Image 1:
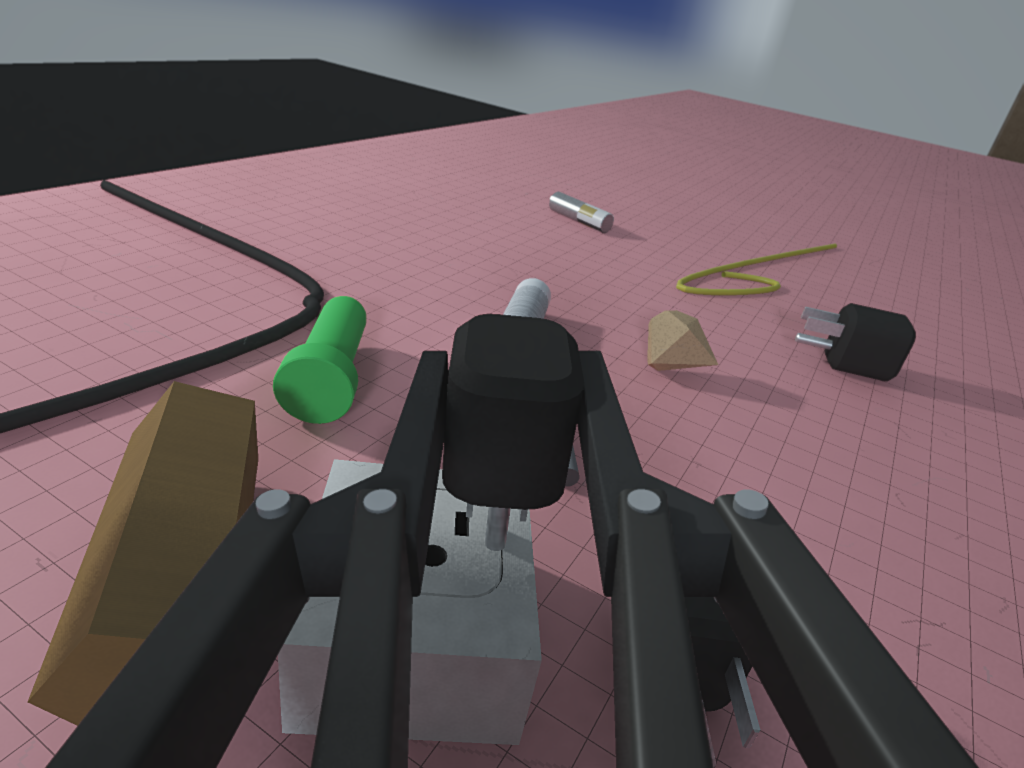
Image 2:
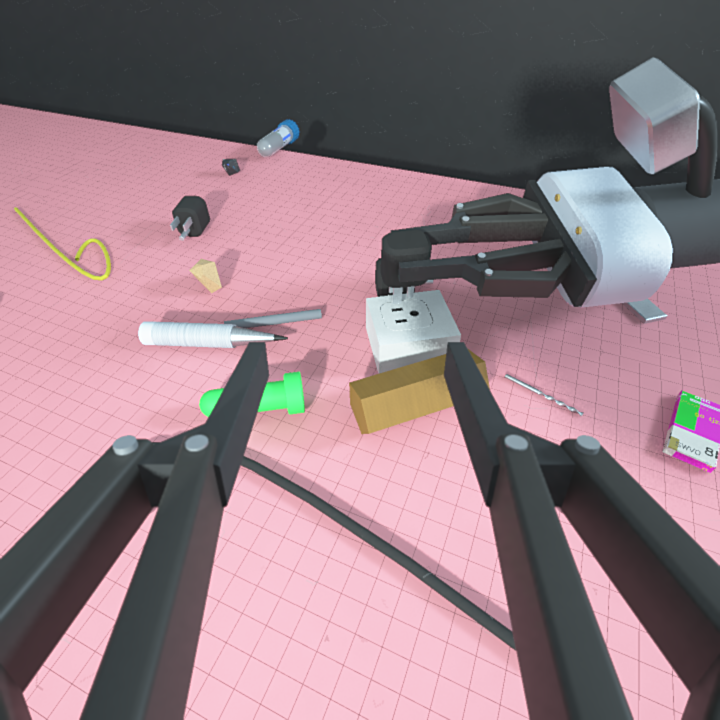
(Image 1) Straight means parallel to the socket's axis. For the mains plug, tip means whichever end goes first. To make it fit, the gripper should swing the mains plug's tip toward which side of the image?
Left
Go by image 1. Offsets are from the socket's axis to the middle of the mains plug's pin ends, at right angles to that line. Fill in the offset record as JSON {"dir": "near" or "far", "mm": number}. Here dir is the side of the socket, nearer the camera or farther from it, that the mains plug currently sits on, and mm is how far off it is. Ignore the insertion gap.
{"dir": "far", "mm": 1.2}
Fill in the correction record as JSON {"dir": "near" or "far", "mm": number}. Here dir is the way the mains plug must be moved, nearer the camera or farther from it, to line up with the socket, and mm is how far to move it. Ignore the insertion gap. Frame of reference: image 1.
{"dir": "near", "mm": 1.2}
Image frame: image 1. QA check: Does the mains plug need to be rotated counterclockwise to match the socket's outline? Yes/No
Yes
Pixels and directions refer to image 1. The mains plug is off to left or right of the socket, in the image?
Right
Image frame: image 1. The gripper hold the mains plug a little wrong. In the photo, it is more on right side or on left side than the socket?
Right side
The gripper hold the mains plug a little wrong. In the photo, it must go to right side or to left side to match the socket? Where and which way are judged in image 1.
Left side
